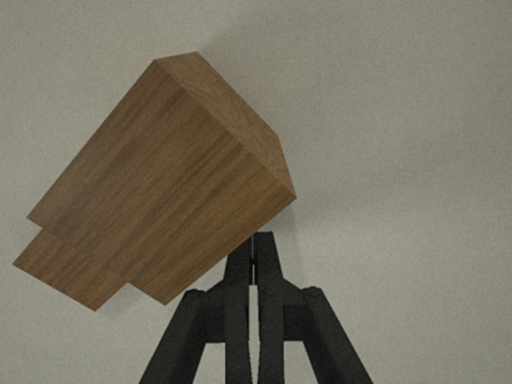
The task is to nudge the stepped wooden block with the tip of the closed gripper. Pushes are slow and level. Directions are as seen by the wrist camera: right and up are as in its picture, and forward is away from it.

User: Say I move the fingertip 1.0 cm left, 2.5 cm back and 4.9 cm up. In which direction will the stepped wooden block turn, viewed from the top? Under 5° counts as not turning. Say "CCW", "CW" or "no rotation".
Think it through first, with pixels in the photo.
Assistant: The push goes from (252, 247) to (228, 144).
In the photo, it goes mostly up.
The center of mass is at (160, 186). Projected to the push's height, it's at (165, 178).
The push's line passes right of the center of mass.
Pushing up, right of the center of mass, turns it counterclockwise.
Answer: CCW

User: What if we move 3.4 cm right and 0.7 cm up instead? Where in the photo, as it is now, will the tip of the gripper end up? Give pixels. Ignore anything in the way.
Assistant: (319, 234)

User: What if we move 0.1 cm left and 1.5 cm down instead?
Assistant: (251, 276)

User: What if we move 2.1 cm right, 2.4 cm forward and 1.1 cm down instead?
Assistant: (289, 258)

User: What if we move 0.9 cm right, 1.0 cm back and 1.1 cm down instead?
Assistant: (271, 275)

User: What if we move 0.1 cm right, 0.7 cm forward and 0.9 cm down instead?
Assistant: (254, 262)
